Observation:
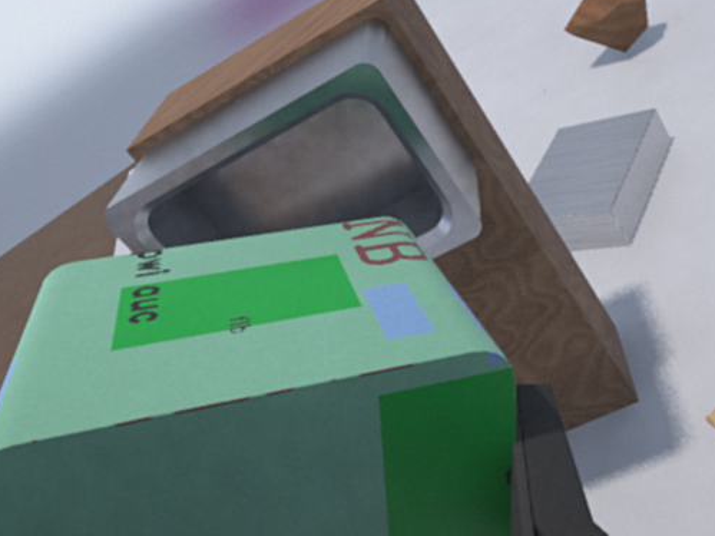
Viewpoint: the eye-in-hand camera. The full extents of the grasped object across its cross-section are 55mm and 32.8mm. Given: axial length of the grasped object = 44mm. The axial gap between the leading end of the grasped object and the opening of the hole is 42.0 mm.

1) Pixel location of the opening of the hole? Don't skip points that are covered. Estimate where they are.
(294, 223)
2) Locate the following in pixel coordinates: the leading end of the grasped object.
(247, 334)
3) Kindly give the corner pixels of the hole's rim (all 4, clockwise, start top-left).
(132, 222), (362, 91), (453, 224), (236, 333)
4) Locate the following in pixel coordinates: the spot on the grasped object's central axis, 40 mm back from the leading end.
(275, 502)
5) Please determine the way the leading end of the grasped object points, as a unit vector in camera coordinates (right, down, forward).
[-0.31, -0.30, 0.90]
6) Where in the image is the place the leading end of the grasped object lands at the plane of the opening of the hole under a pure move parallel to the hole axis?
(290, 199)
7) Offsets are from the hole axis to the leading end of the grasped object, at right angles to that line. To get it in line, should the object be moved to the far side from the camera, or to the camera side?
To the far side from the camera, 5 mm.
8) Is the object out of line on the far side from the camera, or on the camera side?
On the camera side, 5 mm.
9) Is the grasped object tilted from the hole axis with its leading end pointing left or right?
Left
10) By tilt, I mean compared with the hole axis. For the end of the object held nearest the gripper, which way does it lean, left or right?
right
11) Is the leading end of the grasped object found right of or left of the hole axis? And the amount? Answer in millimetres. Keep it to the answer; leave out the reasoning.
Left, 2 mm
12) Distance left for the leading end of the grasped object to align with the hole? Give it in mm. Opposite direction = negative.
-2
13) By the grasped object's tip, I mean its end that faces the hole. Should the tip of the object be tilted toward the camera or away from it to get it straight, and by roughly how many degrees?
Toward the camera, 16°
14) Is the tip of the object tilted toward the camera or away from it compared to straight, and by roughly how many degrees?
Away from the camera, 16°
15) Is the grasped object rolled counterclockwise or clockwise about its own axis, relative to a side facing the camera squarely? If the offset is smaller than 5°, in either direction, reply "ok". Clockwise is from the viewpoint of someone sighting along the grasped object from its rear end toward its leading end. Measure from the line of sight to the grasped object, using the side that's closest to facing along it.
ok
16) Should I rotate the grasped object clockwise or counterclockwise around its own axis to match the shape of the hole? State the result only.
Counterclockwise
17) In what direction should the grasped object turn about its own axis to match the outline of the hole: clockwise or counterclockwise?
Counterclockwise
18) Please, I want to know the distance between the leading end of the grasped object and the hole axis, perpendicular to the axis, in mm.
6 mm
